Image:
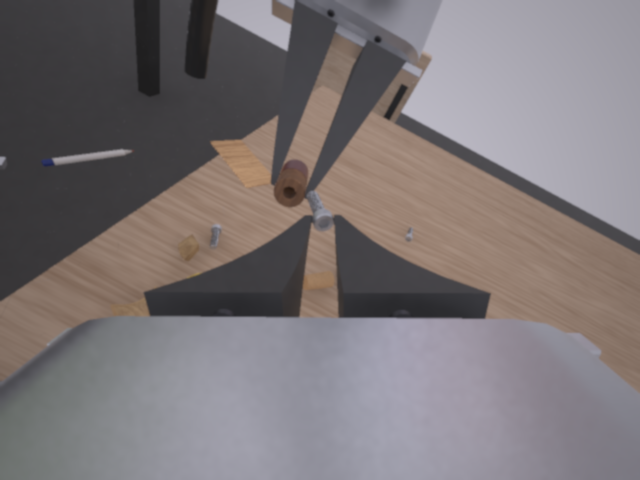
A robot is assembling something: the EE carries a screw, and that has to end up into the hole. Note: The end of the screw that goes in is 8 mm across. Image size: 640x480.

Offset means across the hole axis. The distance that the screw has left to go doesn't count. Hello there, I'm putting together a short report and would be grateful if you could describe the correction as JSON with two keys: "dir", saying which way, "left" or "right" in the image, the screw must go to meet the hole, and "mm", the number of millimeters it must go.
{"dir": "left", "mm": 15}
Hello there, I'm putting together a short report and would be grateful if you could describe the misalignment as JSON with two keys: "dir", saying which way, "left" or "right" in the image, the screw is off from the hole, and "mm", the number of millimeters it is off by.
{"dir": "right", "mm": 15}
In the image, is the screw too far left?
No
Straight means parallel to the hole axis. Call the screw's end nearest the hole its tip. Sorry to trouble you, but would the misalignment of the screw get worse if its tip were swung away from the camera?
No
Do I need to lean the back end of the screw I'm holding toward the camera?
Yes.
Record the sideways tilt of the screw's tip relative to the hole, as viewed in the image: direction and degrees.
Left, 15°
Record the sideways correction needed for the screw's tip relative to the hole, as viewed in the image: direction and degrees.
Right, 15°
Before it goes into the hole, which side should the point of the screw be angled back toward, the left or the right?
It should be angled back toward the right.
